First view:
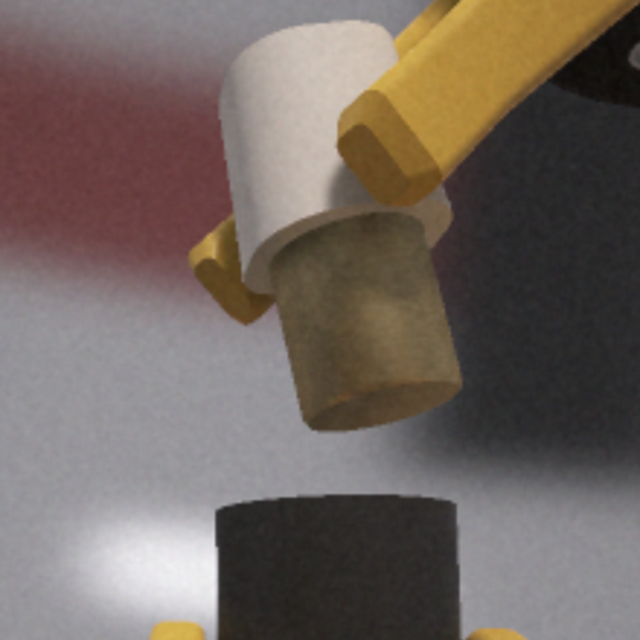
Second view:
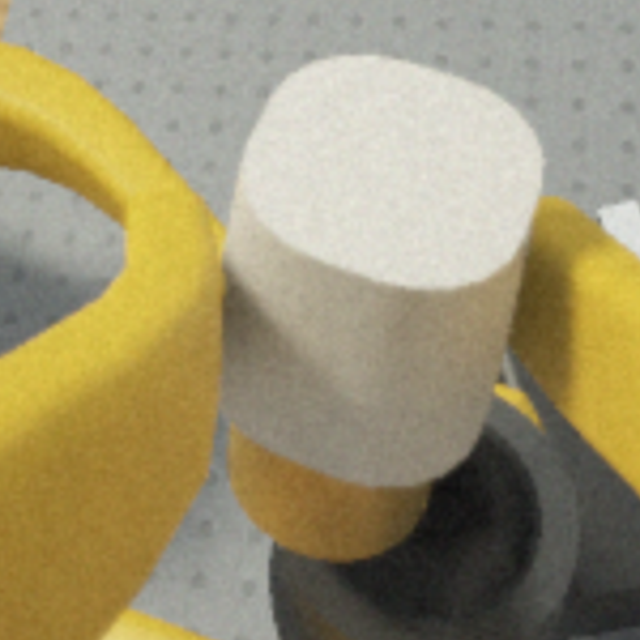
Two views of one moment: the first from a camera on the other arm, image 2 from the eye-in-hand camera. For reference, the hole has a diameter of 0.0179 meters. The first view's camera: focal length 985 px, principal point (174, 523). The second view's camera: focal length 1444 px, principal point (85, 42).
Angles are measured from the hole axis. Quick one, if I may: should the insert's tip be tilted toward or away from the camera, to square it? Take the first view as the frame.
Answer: Away

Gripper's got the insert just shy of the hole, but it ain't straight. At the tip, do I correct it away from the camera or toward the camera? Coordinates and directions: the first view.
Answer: Away

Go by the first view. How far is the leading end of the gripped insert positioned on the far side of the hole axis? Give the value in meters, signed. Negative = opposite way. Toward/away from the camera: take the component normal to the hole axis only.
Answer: -0.006

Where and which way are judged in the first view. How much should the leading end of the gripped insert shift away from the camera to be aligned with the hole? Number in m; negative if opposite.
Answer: 0.006

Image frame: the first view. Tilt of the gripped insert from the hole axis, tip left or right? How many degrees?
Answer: right, 11°
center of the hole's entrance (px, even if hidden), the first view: (333, 510)
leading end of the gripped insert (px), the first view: (382, 408)
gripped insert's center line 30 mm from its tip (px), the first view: (318, 139)
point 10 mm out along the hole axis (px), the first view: (331, 418)
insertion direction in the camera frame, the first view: [0.01, 0.99, -0.10]
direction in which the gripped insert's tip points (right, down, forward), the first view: [0.19, 0.97, -0.16]
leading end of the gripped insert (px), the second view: (326, 469)
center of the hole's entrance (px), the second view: (423, 508)
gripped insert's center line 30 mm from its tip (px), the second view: (376, 235)
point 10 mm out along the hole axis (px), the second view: (426, 461)
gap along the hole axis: 0.010 m
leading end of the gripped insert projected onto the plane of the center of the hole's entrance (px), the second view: (329, 513)
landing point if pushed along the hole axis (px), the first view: (385, 502)
